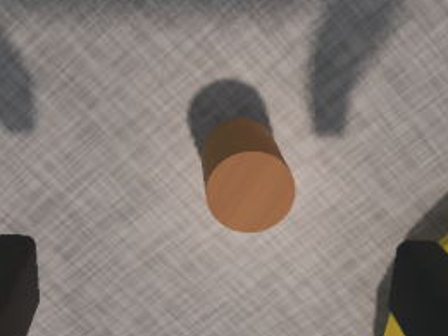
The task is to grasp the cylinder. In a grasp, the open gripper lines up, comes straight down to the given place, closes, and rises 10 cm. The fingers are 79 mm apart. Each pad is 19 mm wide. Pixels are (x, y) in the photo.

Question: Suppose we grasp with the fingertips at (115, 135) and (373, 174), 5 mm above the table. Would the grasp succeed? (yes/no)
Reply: yes
